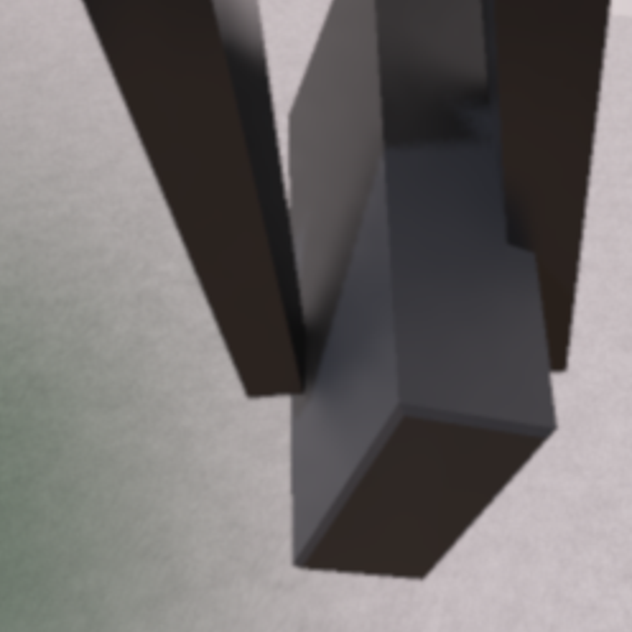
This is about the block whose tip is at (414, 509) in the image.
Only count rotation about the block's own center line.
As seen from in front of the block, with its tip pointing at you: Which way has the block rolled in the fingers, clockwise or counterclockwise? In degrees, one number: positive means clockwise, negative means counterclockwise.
+26
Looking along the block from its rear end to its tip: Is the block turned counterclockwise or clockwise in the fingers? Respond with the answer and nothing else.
Counterclockwise
